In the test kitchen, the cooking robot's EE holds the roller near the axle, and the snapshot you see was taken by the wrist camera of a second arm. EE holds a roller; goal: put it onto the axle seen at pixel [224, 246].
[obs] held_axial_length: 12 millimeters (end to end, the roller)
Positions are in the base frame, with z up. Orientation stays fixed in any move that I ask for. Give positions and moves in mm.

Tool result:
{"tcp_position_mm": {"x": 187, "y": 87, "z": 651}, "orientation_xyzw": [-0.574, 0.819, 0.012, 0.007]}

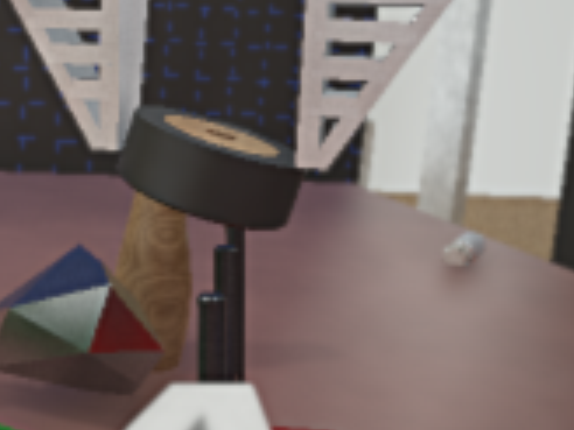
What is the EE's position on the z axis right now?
651 mm
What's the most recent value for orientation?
[-0.574, 0.819, 0.012, 0.007]
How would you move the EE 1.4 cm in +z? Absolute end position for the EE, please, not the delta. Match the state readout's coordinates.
{"x": 187, "y": 87, "z": 665}
